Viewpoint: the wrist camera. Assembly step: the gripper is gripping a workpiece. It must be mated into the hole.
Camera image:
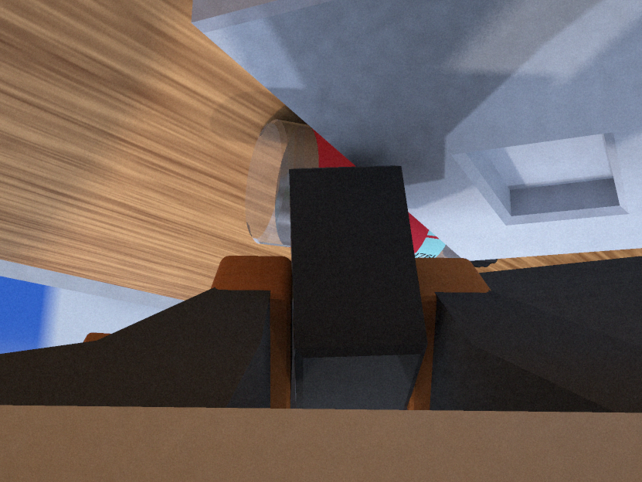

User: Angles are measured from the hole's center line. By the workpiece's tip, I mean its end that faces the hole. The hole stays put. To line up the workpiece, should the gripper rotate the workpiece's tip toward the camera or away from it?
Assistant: Rotate the tip 18.5° toward the camera.
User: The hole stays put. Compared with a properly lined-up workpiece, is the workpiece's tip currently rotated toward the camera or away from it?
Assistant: The tip is rotated 18.5° away from the camera.
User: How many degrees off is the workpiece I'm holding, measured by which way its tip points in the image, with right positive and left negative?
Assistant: -7.2°
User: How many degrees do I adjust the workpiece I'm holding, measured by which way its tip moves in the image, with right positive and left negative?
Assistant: 7.2°
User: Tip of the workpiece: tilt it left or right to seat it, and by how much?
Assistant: Right by 7.2°
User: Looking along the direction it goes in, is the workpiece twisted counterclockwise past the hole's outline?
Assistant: No.
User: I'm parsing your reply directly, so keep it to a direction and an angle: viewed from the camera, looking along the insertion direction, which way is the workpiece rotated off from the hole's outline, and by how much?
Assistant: clockwise 26.1°
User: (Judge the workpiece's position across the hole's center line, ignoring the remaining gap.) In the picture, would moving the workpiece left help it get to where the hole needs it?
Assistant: No
